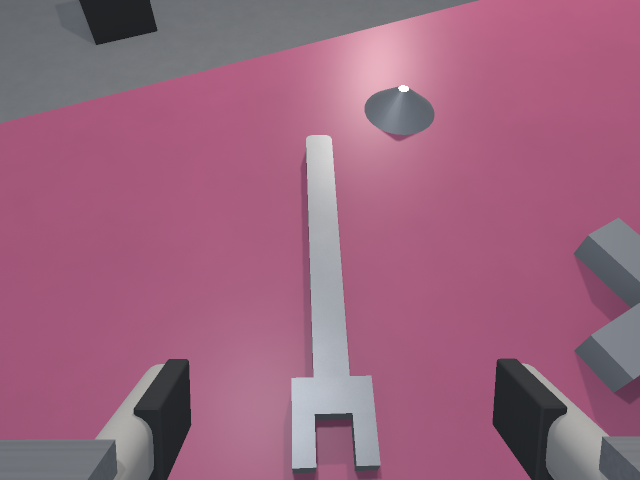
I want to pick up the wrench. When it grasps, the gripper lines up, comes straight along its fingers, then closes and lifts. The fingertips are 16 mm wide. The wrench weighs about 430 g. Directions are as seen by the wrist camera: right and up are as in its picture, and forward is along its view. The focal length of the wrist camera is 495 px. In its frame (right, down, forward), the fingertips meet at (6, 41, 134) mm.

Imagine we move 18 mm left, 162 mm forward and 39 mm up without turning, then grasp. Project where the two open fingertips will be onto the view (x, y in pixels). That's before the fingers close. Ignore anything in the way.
(231, 242) and (369, 243)

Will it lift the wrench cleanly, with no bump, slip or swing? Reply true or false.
false
